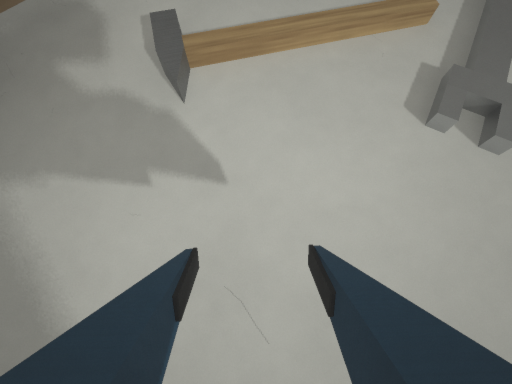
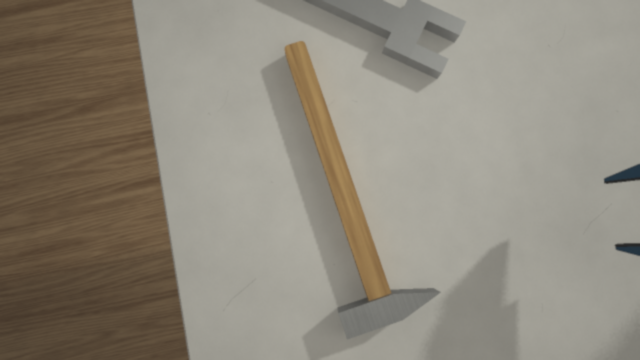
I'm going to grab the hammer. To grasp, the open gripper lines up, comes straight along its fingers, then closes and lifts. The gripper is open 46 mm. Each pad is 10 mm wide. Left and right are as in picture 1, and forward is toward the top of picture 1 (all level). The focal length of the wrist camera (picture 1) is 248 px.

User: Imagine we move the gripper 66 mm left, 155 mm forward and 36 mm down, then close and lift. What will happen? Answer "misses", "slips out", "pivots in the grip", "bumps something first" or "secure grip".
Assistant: secure grip
